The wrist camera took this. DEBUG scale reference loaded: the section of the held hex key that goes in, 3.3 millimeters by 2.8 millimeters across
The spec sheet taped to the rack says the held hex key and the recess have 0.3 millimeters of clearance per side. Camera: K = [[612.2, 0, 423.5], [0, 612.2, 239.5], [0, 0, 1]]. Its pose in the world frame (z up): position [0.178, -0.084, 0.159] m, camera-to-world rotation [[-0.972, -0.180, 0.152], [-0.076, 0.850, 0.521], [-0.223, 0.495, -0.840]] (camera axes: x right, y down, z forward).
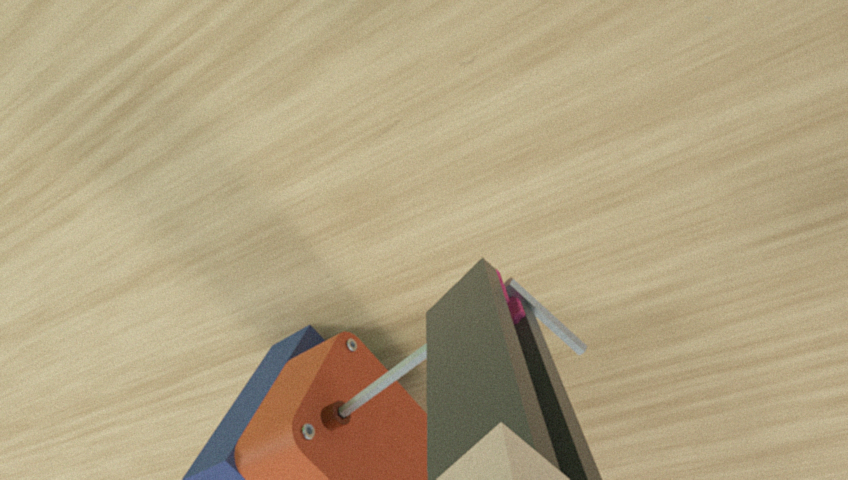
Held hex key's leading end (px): [342, 412]
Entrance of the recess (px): [342, 412]
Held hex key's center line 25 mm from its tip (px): [400, 369]
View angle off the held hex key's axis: 44 degrees
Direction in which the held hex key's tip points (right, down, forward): [-0.65, 0.57, 0.50]
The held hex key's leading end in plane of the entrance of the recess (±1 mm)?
Yes
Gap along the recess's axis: 0.4 mm
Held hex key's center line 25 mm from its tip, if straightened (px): [411, 381]
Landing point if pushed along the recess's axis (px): [341, 412]
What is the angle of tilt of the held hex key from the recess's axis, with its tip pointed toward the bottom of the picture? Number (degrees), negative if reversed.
9
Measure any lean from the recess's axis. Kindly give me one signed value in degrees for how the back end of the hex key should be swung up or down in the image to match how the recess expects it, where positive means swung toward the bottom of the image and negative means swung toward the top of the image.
+9°
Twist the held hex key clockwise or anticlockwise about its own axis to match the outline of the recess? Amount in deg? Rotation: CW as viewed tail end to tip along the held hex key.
Can't tell exactly from this view: probably between 17 degrees clockwise and 12 degrees anticlockwise. I'd look again from closer, or from another side.
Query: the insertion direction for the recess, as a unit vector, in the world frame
[0.73, 0.68, 0.00]
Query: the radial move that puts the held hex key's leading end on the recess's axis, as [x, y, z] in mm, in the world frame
[0.0, 0.0, 0.0]
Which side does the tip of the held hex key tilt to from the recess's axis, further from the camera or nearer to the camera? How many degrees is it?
5 degrees further
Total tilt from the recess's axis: 10 degrees
